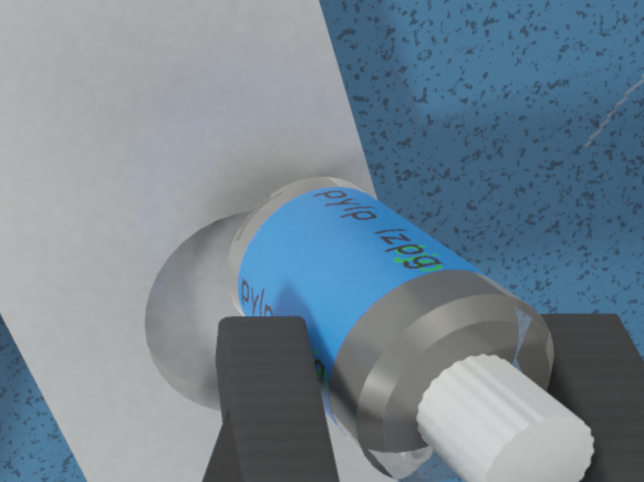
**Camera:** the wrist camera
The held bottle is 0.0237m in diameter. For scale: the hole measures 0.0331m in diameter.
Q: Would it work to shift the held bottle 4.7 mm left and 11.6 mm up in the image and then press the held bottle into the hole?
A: No. That move goes the wrong way. Tilt the held bottle's back end 9° left and 4° up in the image, pivoting on its leading end. Move the held bottle 4.7 mm left and 11.6 mm down in the image. Then push it straight in.
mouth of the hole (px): x=253, y=316
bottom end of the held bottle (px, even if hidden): x=299, y=252
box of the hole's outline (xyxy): [144, 210, 358, 412]
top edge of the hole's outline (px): x=260, y=210
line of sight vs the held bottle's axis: 36°
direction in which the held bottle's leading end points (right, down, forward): [-0.26, -0.48, 0.84]
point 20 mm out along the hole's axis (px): x=291, y=375
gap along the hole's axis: 4.9 mm
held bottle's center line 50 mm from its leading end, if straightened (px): x=455, y=426
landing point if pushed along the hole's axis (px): x=289, y=241
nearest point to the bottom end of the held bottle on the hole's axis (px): x=261, y=329
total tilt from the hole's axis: 10°
